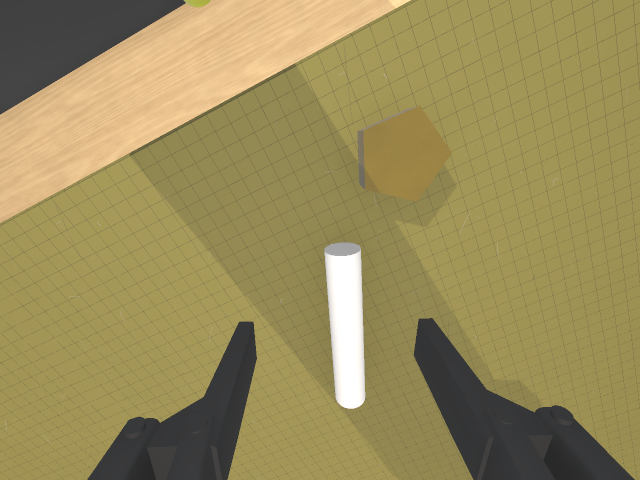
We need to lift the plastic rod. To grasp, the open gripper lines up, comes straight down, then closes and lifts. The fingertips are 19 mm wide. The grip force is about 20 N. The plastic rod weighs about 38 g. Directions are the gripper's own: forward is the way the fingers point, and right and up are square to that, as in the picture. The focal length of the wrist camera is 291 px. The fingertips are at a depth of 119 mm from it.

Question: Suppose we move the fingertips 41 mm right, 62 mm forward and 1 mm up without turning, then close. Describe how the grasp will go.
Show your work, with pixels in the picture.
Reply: Open fingertips: [340, 270] and [446, 269]
Their height above the table: 10 mm
Way in: a finger hits the plastic rod at [342, 265].
Answer: A finger hits the plastic rod on the way in.

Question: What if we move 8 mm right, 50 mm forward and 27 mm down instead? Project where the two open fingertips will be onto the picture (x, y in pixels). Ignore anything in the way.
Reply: [287, 322] and [396, 320]

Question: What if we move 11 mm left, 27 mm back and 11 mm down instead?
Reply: [210, 422] and [407, 417]

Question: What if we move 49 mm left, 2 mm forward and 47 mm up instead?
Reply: [106, 230] and [294, 228]

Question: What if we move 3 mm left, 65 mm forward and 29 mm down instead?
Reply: [271, 310] and [372, 309]
